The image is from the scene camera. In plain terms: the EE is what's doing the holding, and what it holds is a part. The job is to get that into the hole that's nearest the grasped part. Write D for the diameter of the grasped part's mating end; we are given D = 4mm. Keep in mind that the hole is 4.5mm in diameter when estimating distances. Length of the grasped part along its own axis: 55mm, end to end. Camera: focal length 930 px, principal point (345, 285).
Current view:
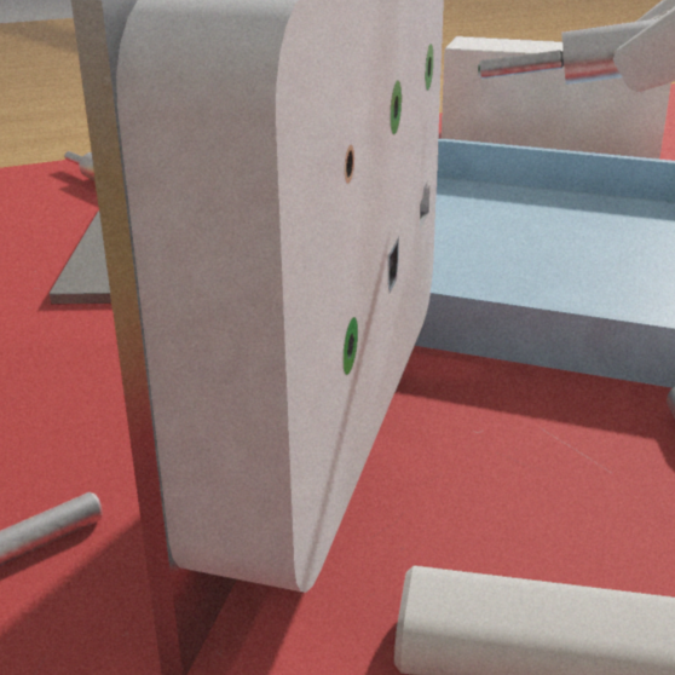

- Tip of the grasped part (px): (478, 70)
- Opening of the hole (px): (429, 67)
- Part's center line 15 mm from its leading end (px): (549, 60)
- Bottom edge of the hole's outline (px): (428, 77)
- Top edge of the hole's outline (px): (430, 56)
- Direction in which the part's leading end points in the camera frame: [-0.96, 0.07, 0.26]
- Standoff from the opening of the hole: 11 mm
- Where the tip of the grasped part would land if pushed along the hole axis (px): (429, 67)
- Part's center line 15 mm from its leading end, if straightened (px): (549, 74)
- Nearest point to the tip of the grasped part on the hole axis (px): (478, 69)
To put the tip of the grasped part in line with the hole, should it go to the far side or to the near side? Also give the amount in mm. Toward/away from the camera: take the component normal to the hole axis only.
1 mm to the near side
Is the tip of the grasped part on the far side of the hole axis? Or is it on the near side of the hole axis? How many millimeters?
1 mm to the far side
